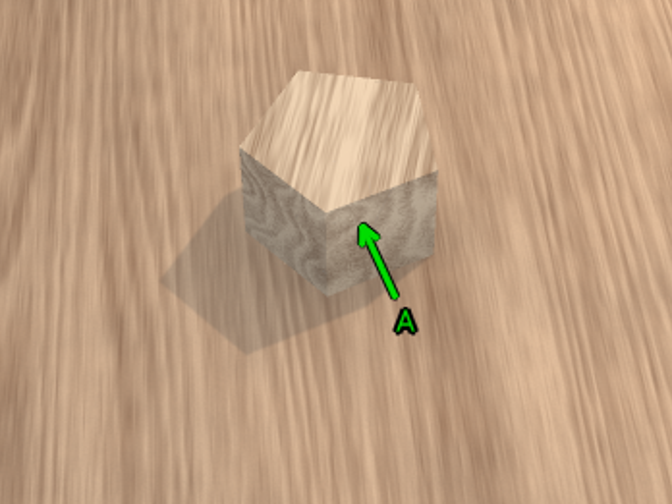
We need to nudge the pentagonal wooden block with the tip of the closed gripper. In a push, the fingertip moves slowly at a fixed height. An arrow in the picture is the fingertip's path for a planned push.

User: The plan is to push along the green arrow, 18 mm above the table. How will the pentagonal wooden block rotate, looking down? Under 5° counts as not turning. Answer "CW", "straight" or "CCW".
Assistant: straight
